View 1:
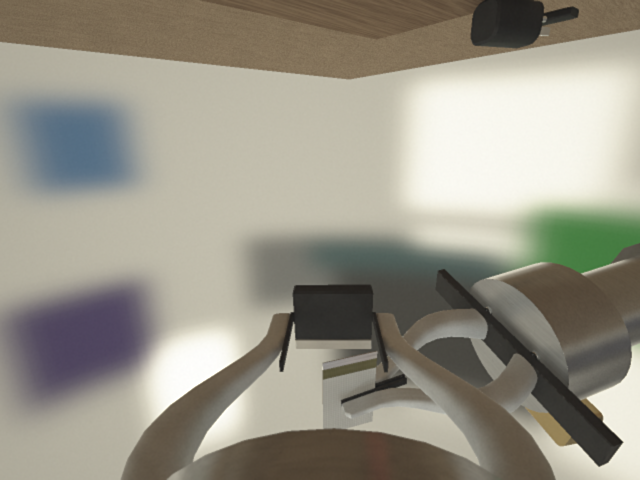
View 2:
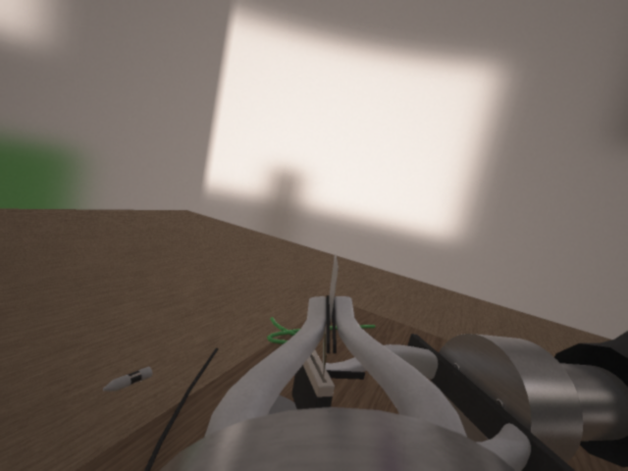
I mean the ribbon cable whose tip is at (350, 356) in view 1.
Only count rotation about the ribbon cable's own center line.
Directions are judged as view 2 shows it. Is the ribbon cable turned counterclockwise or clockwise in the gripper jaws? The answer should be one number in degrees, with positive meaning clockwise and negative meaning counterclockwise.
-1
